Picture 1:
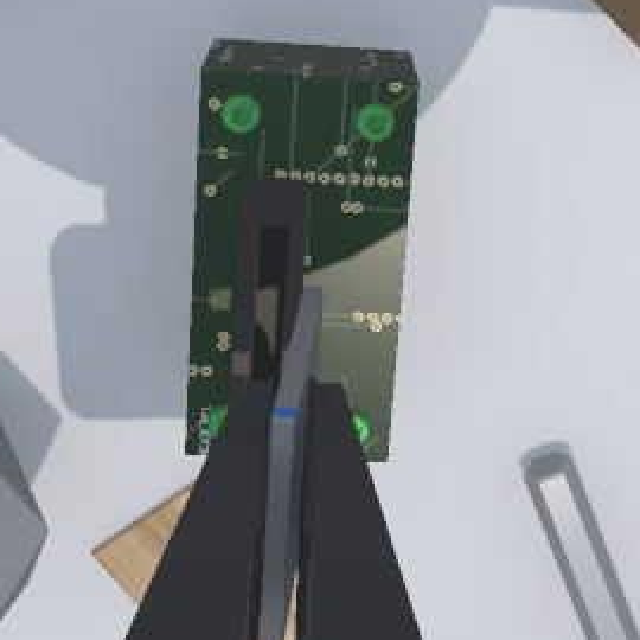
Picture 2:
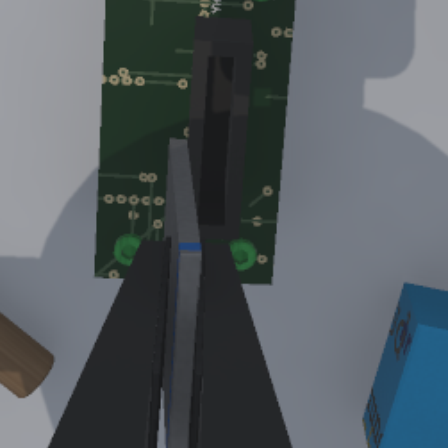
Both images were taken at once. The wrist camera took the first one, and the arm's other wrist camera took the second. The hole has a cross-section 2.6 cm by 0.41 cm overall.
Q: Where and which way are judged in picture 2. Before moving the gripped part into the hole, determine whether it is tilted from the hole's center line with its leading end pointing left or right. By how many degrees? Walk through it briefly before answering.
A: Leading end at (172, 228)
30 mm back along its center line: (182, 354)
If it were straight, that would be at (161, 353)
The difference has a component of 21.5 px right
At about 9.97 px/mm, that's 21.5 / 9.97 = 2.2 mm
Its tail end leans asin(2.2 / 30) = 4° that way, so its leading end points left
Answer: Left, 4°
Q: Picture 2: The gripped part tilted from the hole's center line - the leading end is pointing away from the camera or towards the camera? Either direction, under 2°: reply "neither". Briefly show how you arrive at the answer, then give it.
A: Leading end at (172, 228)
30 mm back along its center line: (182, 354)
If it were straight, that would be at (161, 353)
The difference has a component of 0.8 px away from the camera
At about 8.88 px/mm, that's 0.8 / 8.88 = 0.1 mm
Its tail end leans asin(0.1 / 30) = 0° that way
Answer: neither
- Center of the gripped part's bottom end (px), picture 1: (307, 388)
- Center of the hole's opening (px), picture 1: (267, 322)
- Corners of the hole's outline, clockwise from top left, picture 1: (256, 224), (289, 226), (278, 416), (246, 415)
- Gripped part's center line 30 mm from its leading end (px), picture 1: (277, 534)
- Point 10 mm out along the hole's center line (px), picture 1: (264, 355)
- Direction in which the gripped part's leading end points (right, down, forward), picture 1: [0.00, -0.25, 0.97]
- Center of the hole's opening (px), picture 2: (216, 142)
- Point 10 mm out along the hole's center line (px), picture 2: (216, 168)
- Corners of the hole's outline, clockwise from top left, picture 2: (208, 55), (236, 57), (224, 226), (197, 224)
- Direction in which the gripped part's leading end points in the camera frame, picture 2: [-0.15, -0.27, 0.95]
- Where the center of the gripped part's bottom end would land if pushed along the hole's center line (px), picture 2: (178, 158)
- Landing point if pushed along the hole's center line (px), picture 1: (310, 305)
